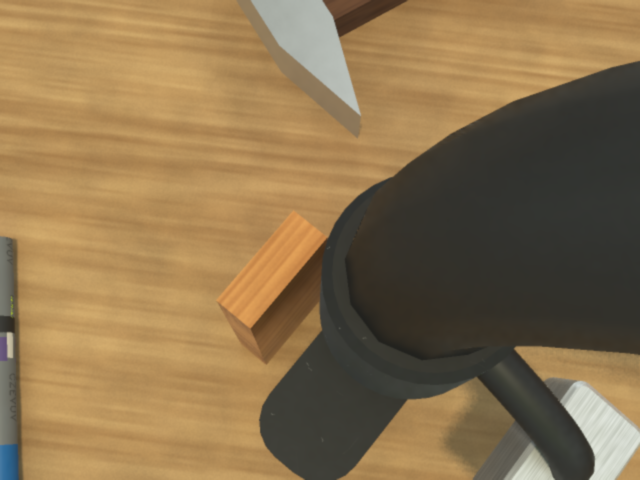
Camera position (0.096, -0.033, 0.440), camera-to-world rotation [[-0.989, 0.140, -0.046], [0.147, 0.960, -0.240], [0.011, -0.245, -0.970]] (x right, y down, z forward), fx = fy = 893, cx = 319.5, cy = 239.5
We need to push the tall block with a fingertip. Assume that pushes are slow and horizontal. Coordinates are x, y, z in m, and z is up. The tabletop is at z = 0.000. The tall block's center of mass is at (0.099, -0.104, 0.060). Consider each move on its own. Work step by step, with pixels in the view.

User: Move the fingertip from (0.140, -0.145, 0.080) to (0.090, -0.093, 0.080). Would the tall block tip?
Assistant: Center of mass: (278, 298)
Path: (167, 208) to (302, 312)
The push is 0.080 m up, and the edge of the base is 0.008 m past the center of mass.
Tipping takes table friction over about 0.1, and most tables have more.
Answer: Yes

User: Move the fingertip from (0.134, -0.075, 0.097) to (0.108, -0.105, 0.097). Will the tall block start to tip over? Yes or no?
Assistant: Center of mass: (278, 298)
Path: (195, 369) to (253, 283)
The push is 0.097 m up, and the edge of the base is 0.022 m past the center of mass.
Tipping takes table friction over about 0.2, and most tables have more.
Answer: Yes
